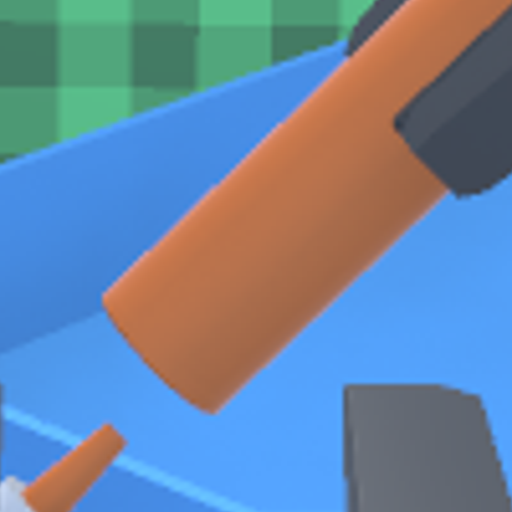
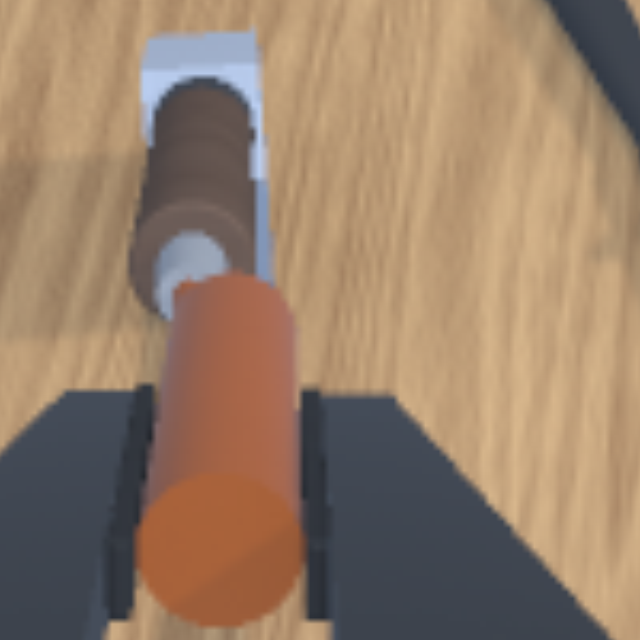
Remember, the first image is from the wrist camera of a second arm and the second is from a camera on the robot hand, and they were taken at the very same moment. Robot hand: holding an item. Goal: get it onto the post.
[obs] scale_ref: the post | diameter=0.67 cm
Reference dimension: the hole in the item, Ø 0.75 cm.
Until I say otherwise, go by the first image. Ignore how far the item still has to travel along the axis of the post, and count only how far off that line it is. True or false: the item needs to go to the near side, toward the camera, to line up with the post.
True

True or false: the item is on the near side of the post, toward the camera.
False

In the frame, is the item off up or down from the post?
up

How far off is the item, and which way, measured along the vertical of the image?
2 mm toward the top
